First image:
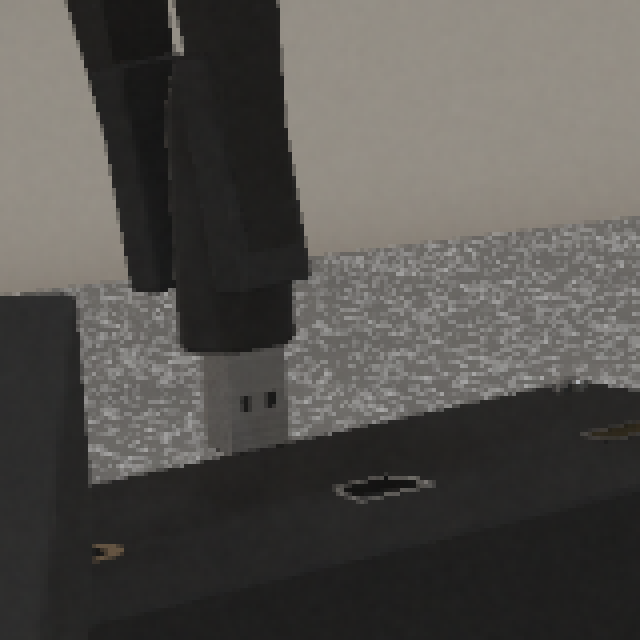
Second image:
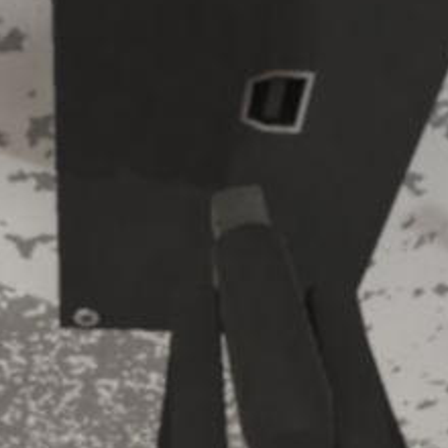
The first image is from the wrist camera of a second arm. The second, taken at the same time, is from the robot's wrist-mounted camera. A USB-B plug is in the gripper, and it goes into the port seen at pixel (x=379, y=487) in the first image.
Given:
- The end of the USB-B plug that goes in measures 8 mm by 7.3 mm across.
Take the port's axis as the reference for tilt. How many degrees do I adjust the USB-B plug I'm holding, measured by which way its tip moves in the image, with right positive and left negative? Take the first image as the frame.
3°
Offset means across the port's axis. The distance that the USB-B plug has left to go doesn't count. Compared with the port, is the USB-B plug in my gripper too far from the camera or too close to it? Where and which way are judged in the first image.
It's too close to the camera.
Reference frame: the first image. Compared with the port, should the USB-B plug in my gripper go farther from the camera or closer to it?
It should go farther from the camera.
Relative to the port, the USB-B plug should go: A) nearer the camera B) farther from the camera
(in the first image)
B
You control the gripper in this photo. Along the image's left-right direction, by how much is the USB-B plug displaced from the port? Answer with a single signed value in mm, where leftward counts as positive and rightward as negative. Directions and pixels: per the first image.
+15.3 mm
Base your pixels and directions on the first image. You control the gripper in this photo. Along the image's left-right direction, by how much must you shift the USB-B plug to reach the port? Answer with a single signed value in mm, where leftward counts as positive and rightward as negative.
-15.3 mm
